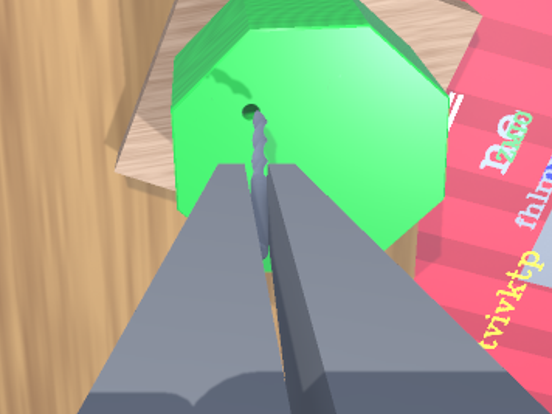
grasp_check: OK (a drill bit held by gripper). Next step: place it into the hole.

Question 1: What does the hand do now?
Tilt the drill bit's back end 6° right, pivoting on its leading end. Move the drill bit 2.3 mm left and 2.6 mm away from the camera. Then slide it straight in.
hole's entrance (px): [251, 112]
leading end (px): [260, 116]
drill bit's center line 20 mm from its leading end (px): [259, 156]
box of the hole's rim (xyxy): [242, 104, 260, 120]
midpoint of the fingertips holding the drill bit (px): [255, 191]
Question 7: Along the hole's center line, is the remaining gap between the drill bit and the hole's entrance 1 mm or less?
no
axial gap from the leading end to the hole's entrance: 7.8 mm
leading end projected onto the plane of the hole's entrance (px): [257, 102]
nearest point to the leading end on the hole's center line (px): [253, 126]
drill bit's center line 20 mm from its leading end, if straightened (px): [268, 157]
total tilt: 6°
